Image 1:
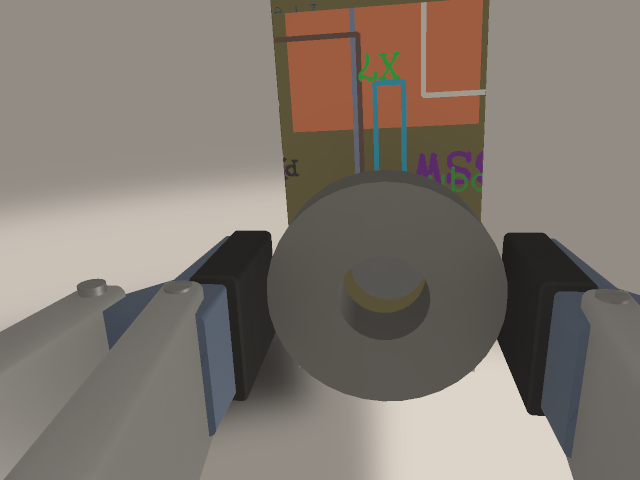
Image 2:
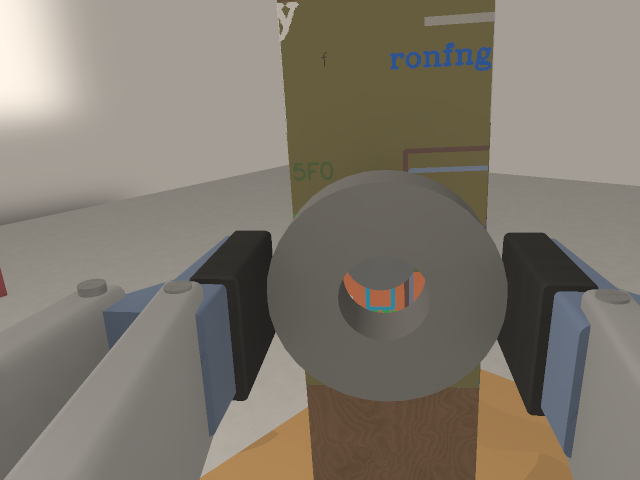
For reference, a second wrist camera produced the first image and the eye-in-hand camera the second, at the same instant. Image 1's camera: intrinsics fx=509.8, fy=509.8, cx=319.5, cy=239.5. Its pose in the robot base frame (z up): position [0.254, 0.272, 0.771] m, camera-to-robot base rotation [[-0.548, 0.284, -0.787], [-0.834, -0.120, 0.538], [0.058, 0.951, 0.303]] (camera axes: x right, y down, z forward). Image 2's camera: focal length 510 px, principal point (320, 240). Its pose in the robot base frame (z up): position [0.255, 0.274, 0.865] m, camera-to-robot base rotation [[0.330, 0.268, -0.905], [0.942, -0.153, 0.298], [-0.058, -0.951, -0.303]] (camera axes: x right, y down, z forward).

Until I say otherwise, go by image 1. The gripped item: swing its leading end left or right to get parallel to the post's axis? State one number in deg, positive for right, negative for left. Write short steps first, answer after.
Leading end at (383, 275)
10 mm back along its center line: (383, 292)
If it were straight, that would be at (383, 292)
The difference has a component of 0.0 px right
At about 4.46 px/mm, that's 0.0 / 4.46 = 0.0 mm
Its rear end leans asin(0.0 / 10) = 0° that way
Answer: 0

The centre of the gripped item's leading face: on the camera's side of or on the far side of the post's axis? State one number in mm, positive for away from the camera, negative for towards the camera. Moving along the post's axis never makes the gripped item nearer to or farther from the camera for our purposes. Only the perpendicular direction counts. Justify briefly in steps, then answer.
Image 1: leading end at (383, 275), post at (388, 265)
Image 2: leading end at (383, 275), post at (380, 256)
Let g be the gap along the axis, d the offset away from image 1's camera, and s the offset to the right in image 1
s ≈ -1.0 mm
In image 1 it looks 2.4 mm out along the axis: 0.36 g + 0.93 d + 0.01 s = 2.4
In image 2 it looks 4.7 mm out along the axis: 0.34 g - 0.94 d + 0.03 s = 4.7
Solving: g = 10.2 mm, d = -1.3 mm
Answer: -1.3

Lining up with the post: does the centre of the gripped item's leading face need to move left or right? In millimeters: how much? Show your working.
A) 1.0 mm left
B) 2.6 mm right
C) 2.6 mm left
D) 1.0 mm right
Leading end at (383, 275), post at (388, 265)
Gap along the axis ≈ 10.4 mm
Pushed straight on, it lands at (384, 260)
Its miss has a component of 4.0 px left
Scale that way ≈ 3.82 px/mm
Offset = 4.0 / 3.82 = 1.0 mm
Answer: D

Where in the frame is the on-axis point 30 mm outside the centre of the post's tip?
(388, 316)

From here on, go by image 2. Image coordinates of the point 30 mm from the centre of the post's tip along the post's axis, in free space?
(378, 305)

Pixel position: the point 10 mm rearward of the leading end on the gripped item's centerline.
(383, 292)

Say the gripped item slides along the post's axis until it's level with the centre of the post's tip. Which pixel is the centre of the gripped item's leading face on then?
(384, 260)
